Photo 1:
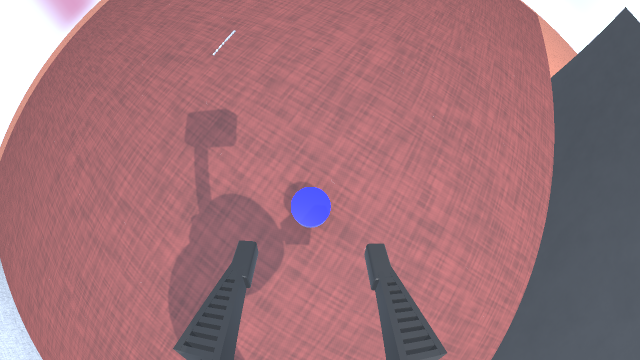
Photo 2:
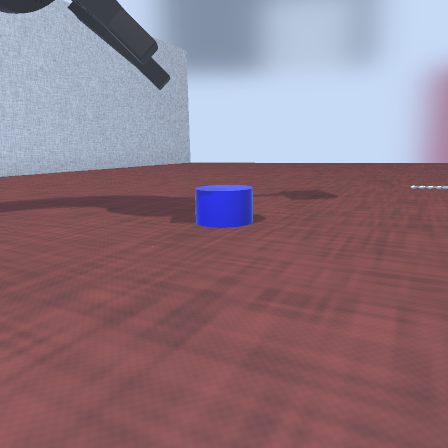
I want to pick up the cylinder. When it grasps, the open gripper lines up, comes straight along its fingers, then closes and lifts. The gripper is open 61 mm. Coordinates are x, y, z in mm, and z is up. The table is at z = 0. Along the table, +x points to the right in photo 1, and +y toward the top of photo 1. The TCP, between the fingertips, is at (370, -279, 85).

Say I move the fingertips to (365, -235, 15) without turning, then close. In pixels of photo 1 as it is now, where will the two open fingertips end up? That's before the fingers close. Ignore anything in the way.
(271, 195) and (339, 196)

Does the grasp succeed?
Yes.

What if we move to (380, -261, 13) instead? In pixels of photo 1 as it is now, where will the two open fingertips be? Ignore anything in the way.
(288, 225) and (357, 226)

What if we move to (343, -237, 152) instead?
(158, 125) and (322, 120)

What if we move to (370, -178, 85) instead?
(268, 94) and (357, 96)

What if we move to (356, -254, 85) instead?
(235, 202) and (339, 205)
